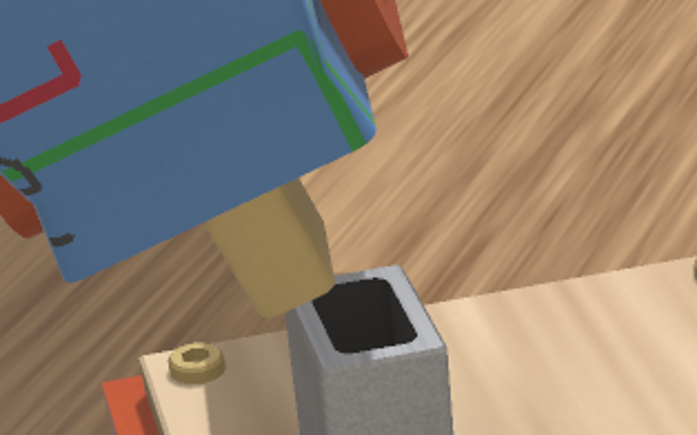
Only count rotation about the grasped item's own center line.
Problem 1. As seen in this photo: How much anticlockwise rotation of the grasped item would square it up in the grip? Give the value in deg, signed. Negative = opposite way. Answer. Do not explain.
0
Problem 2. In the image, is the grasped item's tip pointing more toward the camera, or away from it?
away
